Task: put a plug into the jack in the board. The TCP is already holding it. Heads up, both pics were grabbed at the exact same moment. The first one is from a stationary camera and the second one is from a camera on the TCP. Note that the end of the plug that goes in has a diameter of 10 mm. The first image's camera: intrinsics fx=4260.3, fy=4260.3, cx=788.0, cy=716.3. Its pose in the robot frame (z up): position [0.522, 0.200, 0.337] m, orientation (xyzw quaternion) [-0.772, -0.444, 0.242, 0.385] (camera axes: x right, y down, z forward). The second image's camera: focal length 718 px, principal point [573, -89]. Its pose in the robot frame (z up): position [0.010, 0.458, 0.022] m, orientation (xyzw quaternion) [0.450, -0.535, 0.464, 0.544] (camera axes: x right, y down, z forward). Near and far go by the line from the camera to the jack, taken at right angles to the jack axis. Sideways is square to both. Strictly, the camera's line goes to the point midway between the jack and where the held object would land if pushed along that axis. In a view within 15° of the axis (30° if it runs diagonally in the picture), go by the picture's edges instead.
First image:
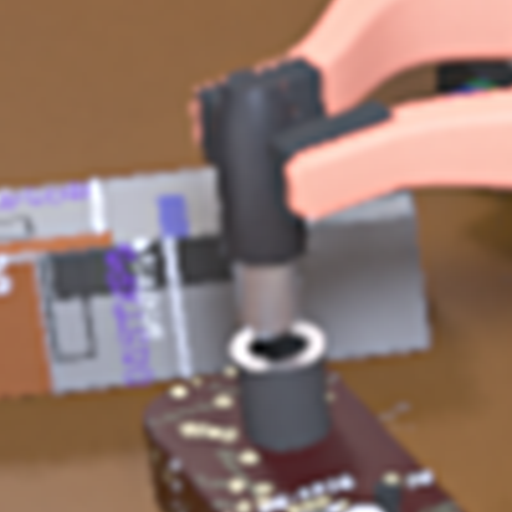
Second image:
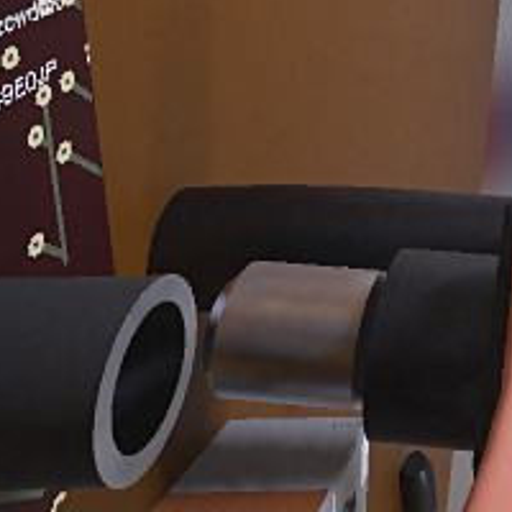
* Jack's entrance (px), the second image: [150, 374]

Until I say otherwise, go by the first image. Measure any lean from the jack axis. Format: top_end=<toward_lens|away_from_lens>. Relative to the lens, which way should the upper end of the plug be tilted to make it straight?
top_end=toward_lens
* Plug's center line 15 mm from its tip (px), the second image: [402, 340]
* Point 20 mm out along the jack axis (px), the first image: [264, 236]
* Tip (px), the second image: [225, 325]

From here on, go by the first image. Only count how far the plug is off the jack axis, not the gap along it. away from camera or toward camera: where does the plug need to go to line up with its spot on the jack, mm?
away from camera, 3.3 mm

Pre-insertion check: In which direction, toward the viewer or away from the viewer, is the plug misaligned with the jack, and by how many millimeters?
Toward the viewer, 3.3 mm
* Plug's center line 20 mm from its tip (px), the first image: [262, 212]
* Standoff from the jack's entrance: 5.3 mm
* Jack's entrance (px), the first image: [278, 346]
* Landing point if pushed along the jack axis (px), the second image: [161, 326]
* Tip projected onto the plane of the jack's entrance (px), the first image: [273, 357]

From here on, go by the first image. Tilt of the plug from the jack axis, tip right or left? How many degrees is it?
3° left

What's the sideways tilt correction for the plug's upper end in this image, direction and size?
Left, 3°
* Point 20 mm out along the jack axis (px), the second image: [397, 369]
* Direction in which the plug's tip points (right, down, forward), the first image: [0.00, 0.86, 0.51]
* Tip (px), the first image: [270, 328]
